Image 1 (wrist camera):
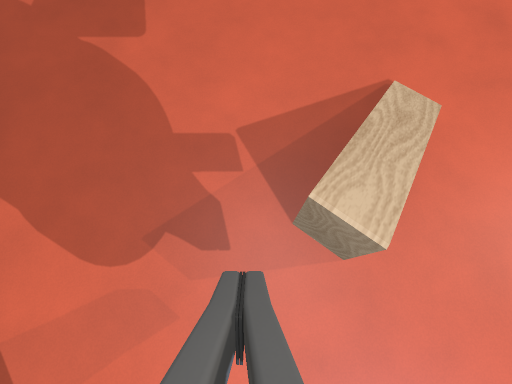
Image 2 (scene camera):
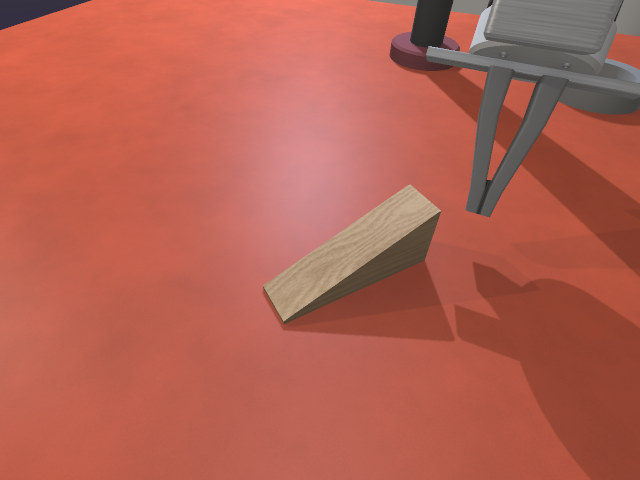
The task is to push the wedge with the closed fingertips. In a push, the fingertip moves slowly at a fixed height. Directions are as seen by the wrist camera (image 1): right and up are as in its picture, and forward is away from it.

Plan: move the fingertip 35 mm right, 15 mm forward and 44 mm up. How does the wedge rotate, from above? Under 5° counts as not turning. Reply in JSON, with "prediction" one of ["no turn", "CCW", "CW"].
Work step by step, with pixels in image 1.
The push goes from (243, 291) to (329, 174).
In image 1, it goes mostly up.
The center of mass is at (367, 172). Projected to the push's height, it's at (378, 161).
The push's line passes left of the center of mass.
Pushing up, left of the center of mass, turns it clockwise.
Answer: {"prediction": "CW"}
